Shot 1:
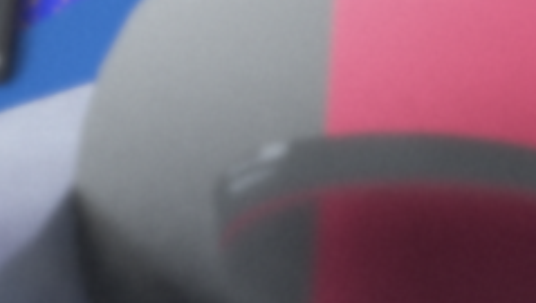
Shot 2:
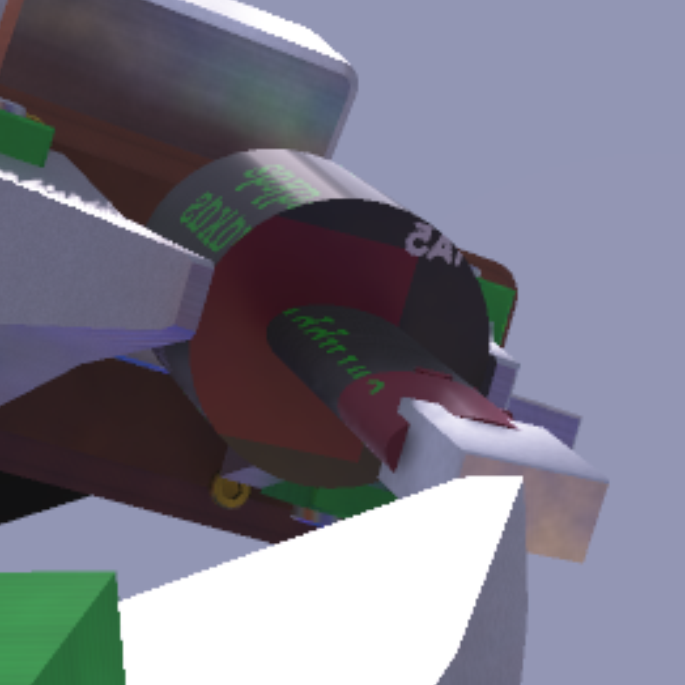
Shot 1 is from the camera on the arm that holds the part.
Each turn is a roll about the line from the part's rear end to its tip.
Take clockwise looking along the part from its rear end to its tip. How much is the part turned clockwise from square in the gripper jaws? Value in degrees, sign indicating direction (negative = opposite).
4.7

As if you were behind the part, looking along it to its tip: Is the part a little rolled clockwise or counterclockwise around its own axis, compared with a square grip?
Clockwise

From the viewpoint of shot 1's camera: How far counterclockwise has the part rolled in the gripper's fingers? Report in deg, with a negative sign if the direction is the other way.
-4.7
